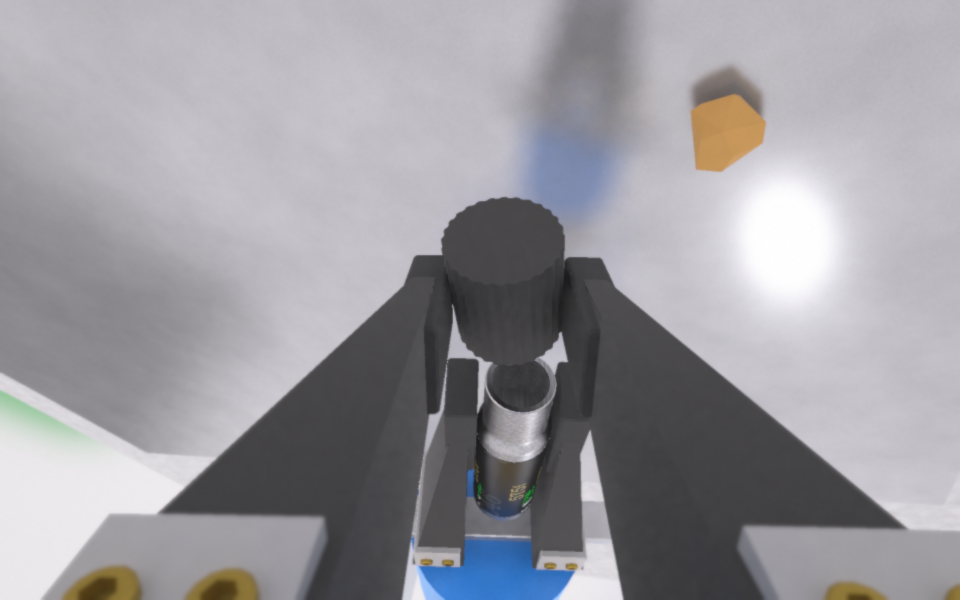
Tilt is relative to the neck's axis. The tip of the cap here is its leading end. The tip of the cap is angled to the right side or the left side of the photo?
It is angled to the right side.
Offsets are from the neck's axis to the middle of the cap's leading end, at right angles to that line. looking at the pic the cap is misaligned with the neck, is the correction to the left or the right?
to the right
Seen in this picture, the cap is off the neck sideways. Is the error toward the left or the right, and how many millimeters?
Toward the left, 4.6 mm
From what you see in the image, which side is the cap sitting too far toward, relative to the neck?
The left
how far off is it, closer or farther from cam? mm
farther, 4.7 mm
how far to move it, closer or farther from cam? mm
closer, 4.7 mm
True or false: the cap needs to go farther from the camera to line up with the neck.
False
